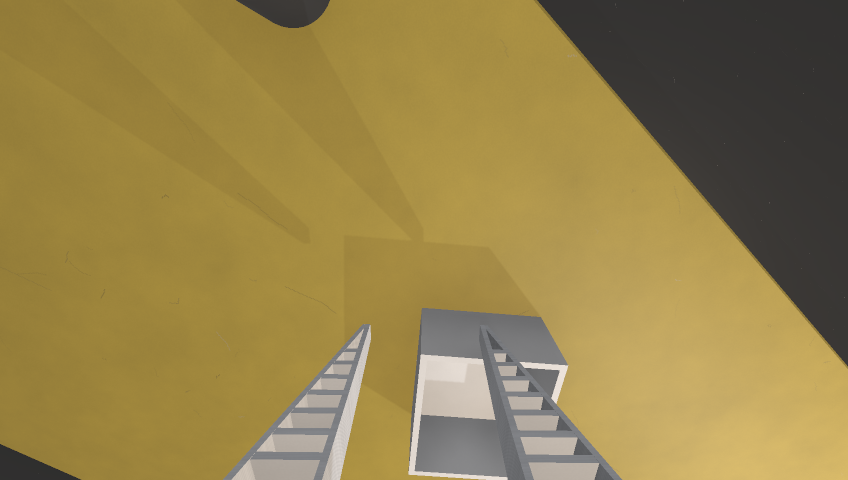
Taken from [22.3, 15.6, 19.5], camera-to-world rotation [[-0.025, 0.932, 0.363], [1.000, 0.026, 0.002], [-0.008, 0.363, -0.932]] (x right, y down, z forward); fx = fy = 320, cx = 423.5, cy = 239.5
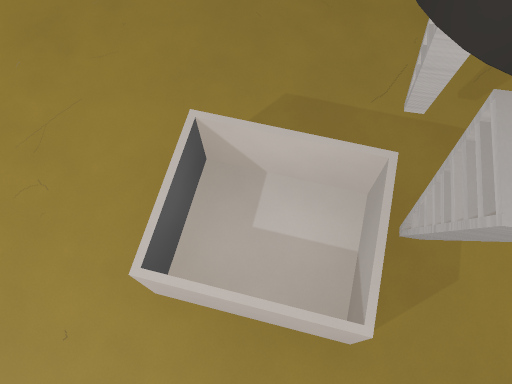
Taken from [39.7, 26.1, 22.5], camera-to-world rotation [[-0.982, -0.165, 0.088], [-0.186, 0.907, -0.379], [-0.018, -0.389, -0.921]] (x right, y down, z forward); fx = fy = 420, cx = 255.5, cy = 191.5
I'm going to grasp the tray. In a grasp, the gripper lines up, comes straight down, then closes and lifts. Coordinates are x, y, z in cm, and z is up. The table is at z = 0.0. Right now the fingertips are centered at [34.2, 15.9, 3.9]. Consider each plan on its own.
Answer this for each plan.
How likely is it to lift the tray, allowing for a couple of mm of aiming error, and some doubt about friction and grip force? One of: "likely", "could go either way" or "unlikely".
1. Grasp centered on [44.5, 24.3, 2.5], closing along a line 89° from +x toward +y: likely
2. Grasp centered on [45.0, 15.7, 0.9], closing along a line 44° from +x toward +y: unlikely
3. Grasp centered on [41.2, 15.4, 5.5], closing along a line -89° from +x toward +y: unlikely
